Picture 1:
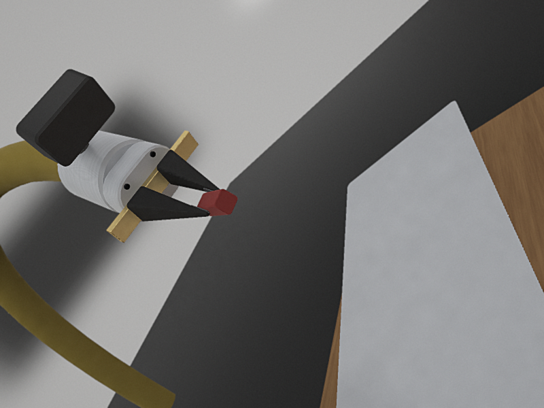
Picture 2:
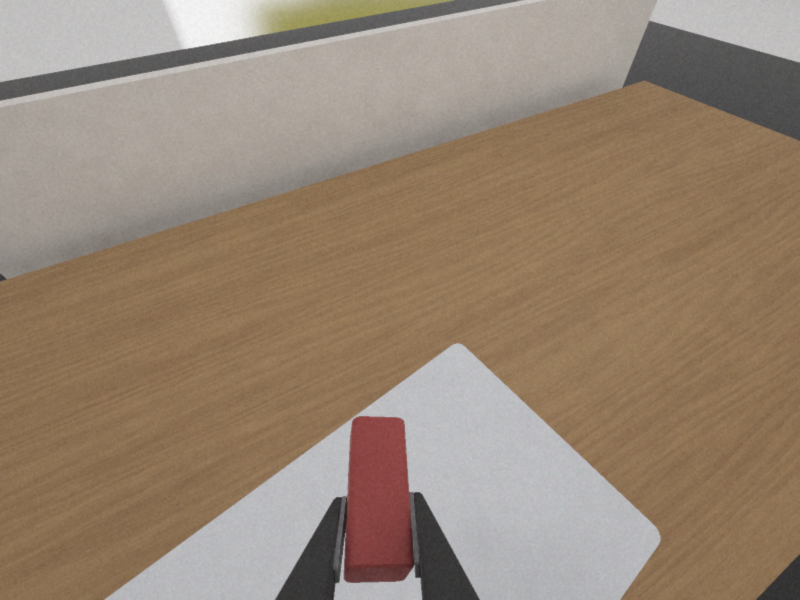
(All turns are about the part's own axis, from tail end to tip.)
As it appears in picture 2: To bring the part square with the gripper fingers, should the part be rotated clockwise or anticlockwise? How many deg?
anticlockwise, 10.2°

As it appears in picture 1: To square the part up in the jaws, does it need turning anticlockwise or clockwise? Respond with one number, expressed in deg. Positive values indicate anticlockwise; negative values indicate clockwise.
-10.2
